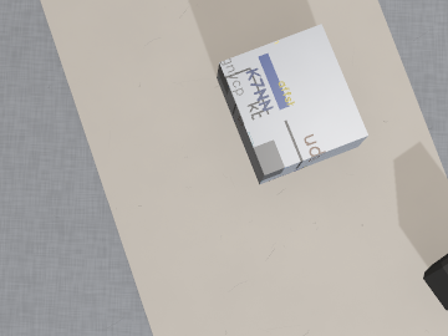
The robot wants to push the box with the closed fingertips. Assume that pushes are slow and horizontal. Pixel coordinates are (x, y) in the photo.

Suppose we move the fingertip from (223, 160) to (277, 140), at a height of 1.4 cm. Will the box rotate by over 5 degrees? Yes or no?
Yes

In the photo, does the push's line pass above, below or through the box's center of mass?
Below it

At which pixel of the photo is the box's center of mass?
(290, 105)

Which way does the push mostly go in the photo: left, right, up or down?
right
